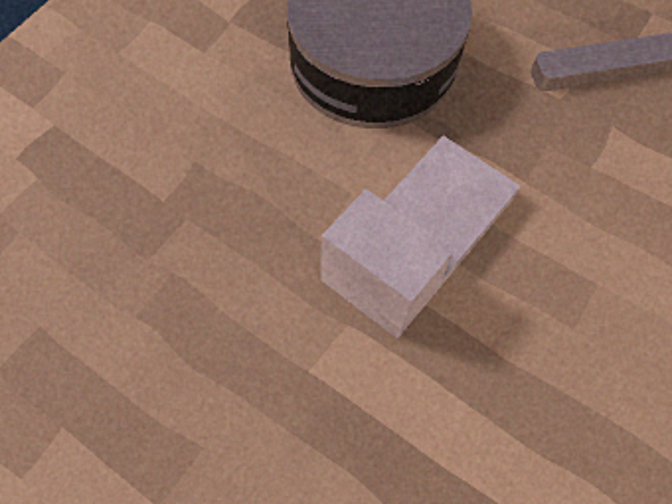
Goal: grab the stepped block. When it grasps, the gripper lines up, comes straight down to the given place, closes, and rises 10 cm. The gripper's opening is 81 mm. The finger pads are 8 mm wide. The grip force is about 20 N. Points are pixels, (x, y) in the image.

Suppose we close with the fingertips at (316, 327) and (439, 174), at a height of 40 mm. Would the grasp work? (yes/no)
yes
